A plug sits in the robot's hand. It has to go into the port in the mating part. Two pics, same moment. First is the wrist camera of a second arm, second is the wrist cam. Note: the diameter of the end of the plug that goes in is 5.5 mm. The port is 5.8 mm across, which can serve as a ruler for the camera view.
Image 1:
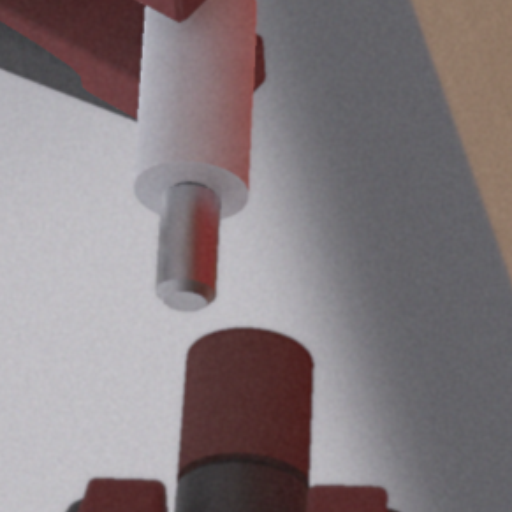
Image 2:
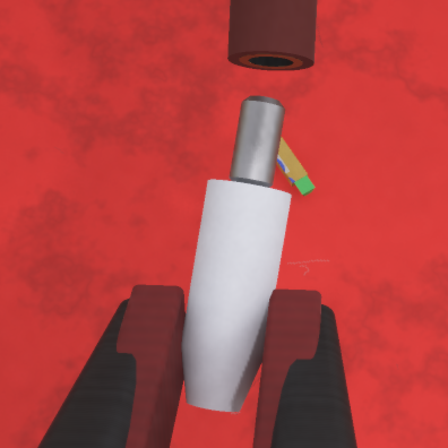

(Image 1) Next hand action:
Tilt the plug's rear end 7 degrees away from the viewer, pivoting on its tip. Shift the plug 6.0 mm to the right. Then guide it straight in.
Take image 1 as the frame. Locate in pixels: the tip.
[185, 302]
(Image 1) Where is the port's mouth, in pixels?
[250, 362]
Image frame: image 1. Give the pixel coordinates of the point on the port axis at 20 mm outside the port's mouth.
[260, 177]
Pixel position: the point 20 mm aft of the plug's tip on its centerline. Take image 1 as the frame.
[196, 107]
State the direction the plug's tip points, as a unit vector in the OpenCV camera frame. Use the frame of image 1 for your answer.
[-0.01, 0.95, -0.31]
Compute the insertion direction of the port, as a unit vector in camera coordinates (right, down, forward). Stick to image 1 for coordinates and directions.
[-0.01, 0.90, -0.43]
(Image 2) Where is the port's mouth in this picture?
[270, 61]
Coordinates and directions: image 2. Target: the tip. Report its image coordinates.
[264, 99]
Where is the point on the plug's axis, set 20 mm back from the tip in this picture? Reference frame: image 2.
[237, 259]
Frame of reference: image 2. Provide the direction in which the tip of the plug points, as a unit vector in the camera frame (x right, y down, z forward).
[0.17, -0.99, -0.04]
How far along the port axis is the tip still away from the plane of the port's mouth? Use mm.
6.0 mm
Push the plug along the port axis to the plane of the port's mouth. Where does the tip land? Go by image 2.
[266, 50]
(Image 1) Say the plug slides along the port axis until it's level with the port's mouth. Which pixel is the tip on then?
[180, 360]
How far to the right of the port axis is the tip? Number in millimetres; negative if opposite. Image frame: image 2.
-0.6
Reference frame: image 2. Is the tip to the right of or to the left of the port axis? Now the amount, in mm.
0.6 mm left
